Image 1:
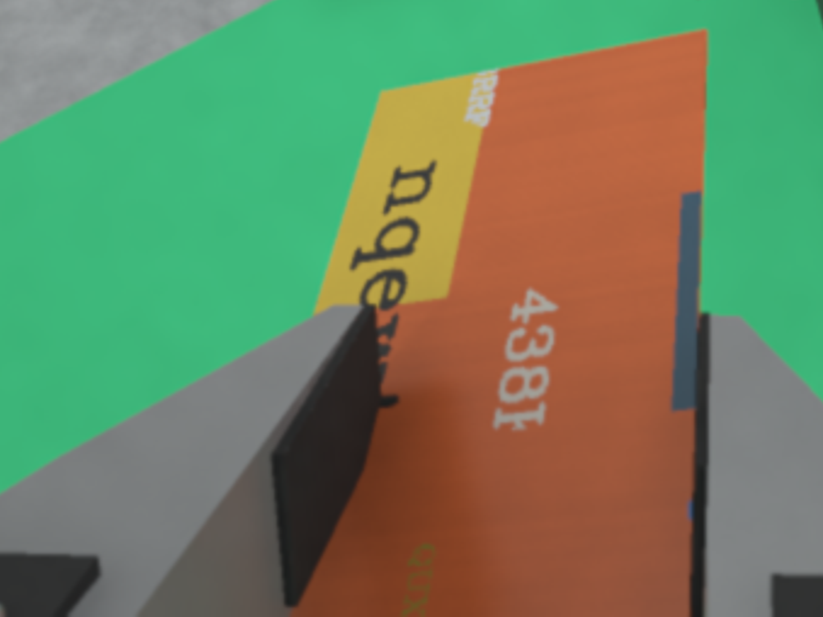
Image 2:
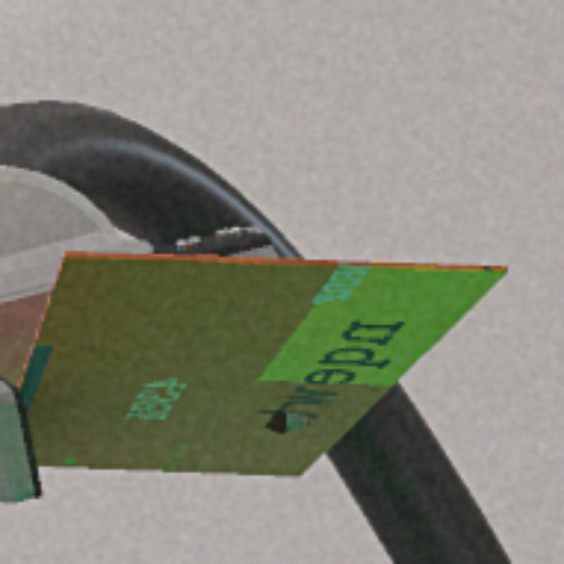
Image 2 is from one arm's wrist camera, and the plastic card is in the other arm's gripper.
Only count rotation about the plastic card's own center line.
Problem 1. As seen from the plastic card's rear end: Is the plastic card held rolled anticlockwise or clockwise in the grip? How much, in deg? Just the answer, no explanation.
18° anticlockwise

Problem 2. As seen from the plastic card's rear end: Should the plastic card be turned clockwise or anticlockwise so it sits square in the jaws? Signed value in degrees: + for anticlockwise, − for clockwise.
-18
